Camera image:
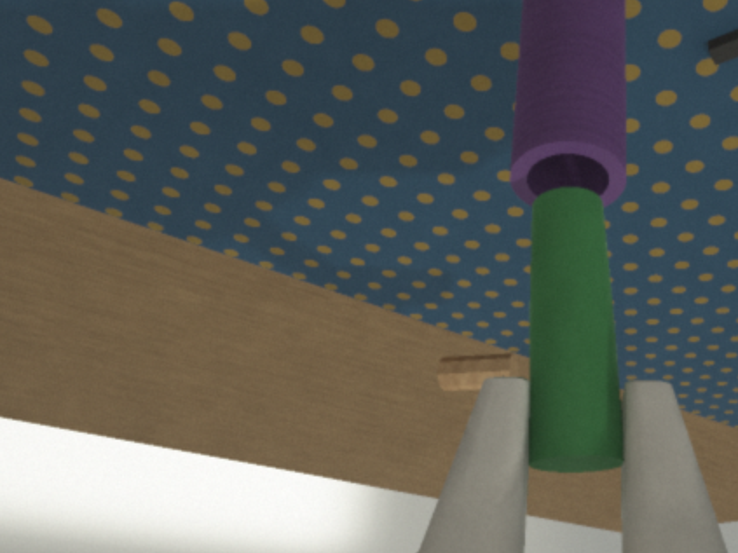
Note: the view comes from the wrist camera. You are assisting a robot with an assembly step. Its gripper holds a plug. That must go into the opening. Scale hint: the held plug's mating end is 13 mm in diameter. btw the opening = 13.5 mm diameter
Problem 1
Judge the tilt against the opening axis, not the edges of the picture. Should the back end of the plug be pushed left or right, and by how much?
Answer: Left, 4°
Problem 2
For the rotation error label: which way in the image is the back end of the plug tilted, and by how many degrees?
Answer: Right, 4°
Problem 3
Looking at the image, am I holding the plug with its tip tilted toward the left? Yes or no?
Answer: Yes
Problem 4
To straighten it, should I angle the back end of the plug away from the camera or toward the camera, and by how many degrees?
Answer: Toward the camera, 4 degrees
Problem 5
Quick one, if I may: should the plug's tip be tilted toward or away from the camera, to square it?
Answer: Away
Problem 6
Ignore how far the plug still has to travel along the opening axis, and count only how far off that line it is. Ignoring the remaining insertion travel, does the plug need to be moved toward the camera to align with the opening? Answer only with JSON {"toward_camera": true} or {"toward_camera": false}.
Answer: {"toward_camera": true}
